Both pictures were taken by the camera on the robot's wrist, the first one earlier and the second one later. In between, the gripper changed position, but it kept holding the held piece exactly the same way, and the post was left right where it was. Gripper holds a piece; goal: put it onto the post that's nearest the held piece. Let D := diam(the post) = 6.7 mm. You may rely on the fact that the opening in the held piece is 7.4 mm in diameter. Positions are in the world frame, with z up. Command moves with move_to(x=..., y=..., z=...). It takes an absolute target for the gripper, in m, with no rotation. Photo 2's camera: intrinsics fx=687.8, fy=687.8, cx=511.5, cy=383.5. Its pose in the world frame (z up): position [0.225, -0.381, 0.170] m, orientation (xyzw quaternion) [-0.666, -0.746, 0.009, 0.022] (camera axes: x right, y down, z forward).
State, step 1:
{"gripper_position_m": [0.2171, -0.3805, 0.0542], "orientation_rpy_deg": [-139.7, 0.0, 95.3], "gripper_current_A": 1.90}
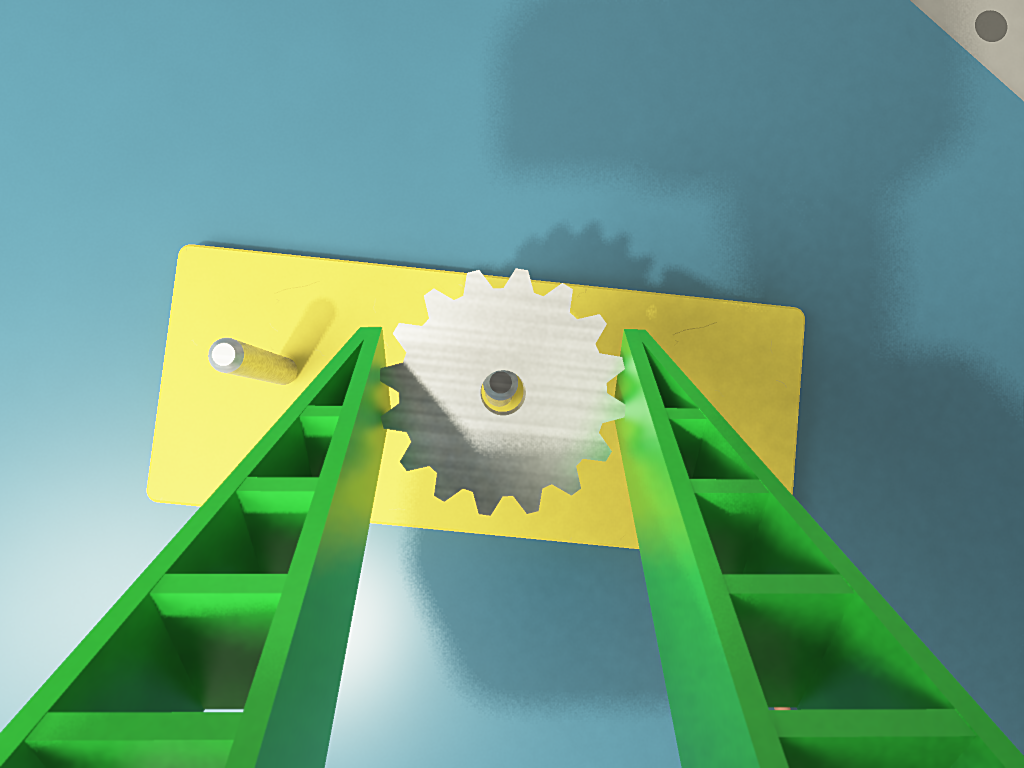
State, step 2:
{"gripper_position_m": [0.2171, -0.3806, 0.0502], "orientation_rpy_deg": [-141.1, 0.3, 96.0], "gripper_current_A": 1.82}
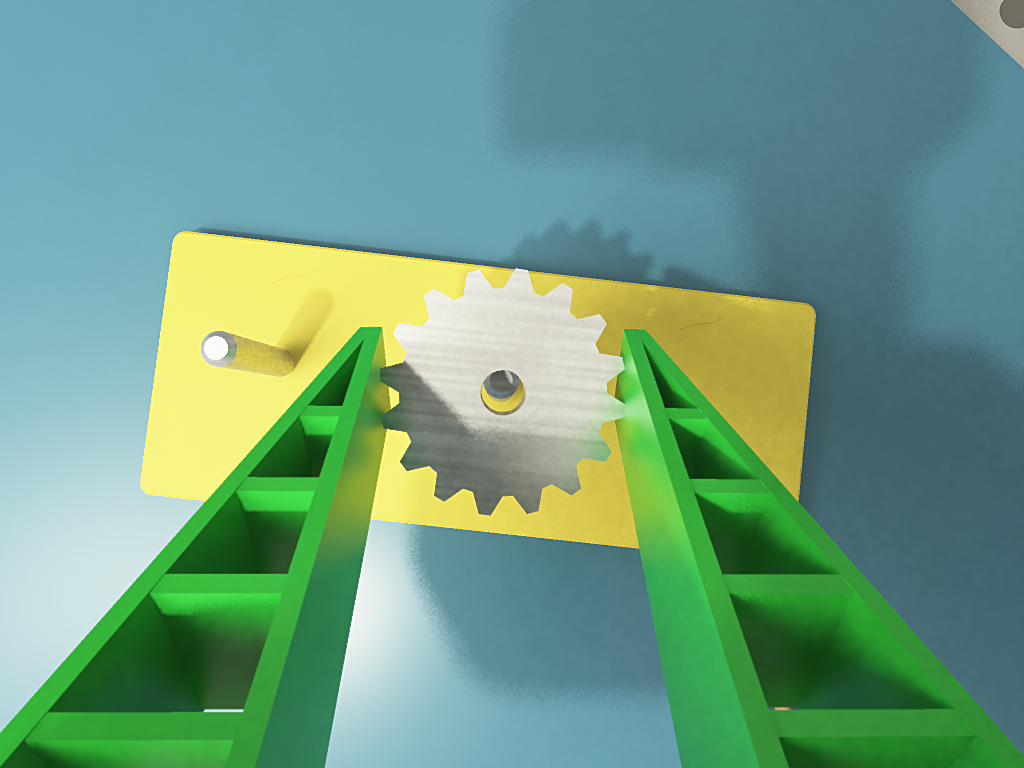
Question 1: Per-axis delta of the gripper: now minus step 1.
[0.0000, -0.0001, -0.0040]
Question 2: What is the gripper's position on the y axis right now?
-0.3806 m
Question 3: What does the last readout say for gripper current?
1.82 A
